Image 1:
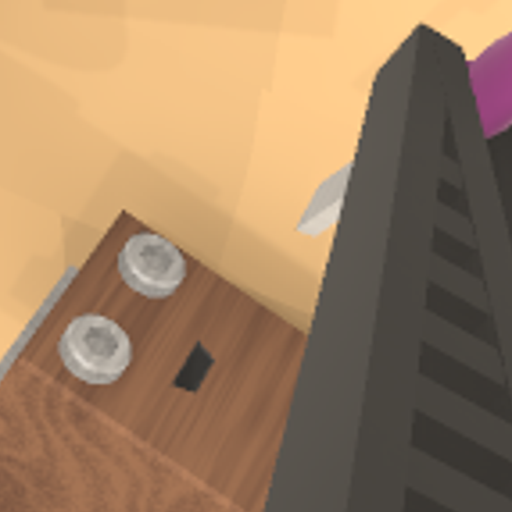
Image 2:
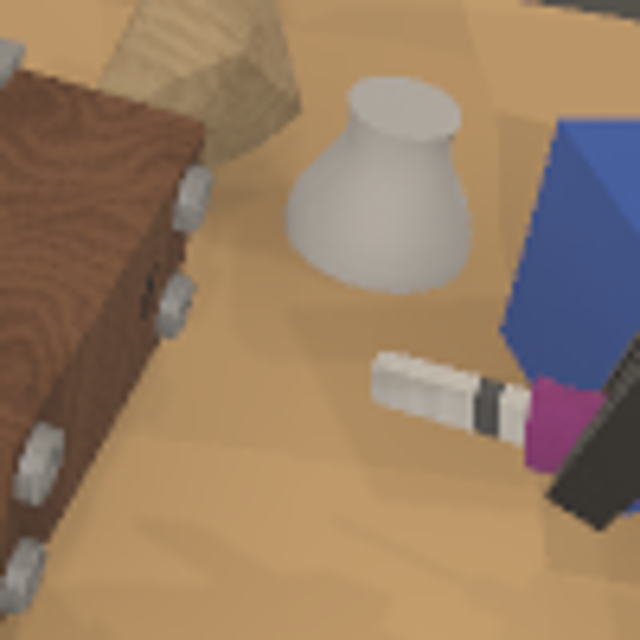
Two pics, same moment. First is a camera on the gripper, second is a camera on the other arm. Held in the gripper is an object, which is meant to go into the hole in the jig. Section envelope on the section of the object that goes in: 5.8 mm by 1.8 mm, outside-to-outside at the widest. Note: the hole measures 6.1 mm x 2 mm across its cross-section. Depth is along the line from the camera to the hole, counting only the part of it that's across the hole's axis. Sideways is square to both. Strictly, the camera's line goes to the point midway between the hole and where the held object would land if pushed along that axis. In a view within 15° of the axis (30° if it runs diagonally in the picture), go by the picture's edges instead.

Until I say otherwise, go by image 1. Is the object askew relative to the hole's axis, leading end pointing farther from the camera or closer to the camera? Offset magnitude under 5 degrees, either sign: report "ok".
farther
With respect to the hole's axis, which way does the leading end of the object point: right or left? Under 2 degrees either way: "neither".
left
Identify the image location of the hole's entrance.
(195, 369)
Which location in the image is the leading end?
(311, 215)
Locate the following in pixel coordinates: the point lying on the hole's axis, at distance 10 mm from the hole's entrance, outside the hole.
(241, 307)
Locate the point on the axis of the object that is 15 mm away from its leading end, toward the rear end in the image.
(407, 148)
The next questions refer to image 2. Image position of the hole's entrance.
(148, 293)
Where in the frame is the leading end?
(375, 378)
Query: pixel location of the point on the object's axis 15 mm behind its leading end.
(522, 420)
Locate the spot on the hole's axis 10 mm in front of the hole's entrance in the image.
(248, 325)
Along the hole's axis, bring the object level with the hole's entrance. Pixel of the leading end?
(146, 304)
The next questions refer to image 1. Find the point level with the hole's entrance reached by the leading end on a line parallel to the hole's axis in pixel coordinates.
(201, 362)
